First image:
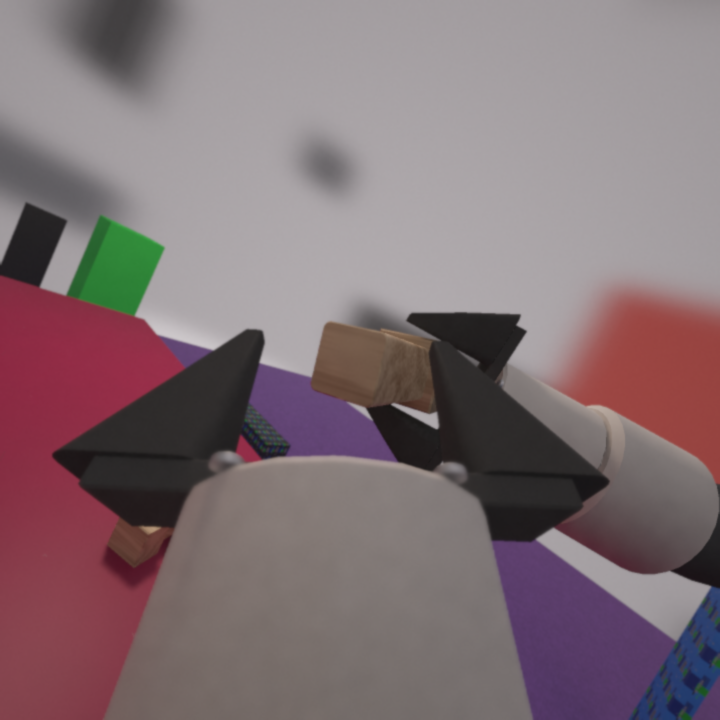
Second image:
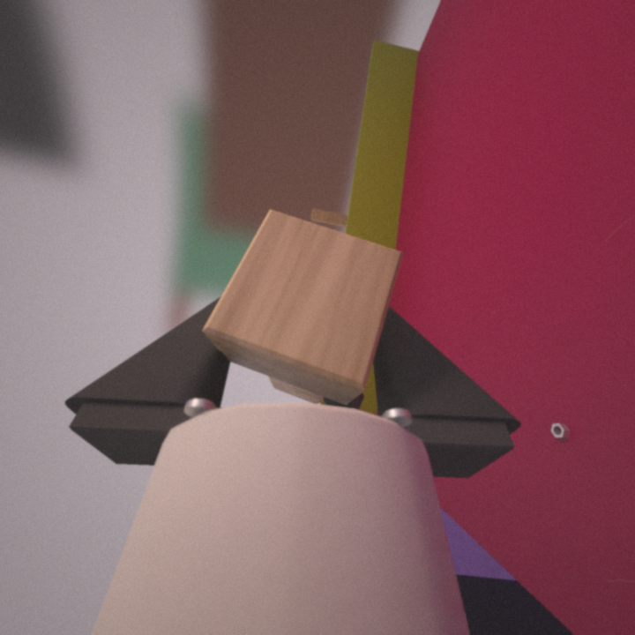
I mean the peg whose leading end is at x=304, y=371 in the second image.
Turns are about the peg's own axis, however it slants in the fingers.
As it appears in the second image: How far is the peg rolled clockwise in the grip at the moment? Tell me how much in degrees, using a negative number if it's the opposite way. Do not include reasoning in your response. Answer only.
+17.2
